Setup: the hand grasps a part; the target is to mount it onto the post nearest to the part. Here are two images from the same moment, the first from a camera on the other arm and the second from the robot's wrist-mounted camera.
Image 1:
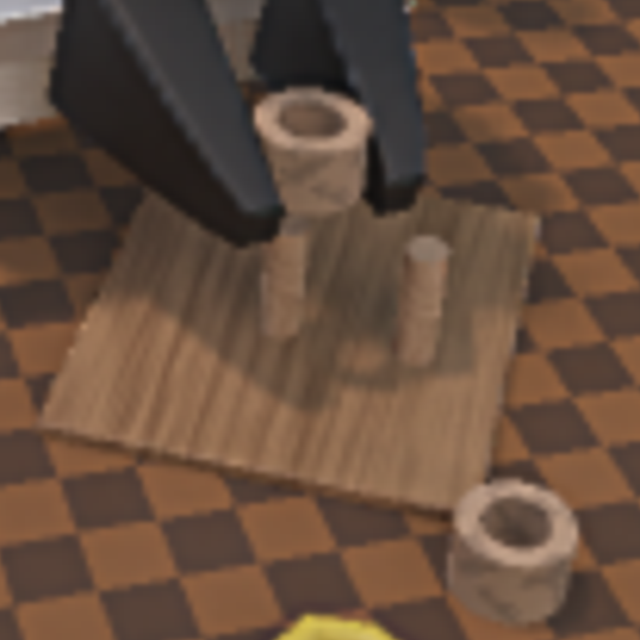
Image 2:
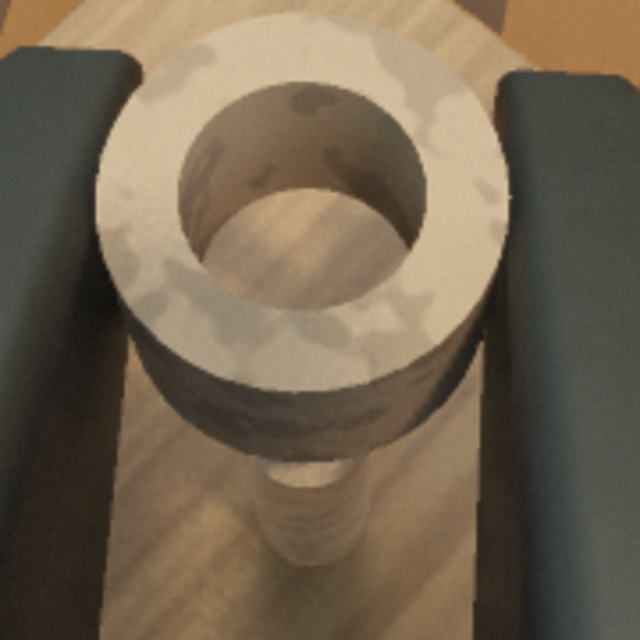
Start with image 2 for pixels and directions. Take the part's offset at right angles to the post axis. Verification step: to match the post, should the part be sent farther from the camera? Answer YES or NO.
NO
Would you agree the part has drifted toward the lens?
No
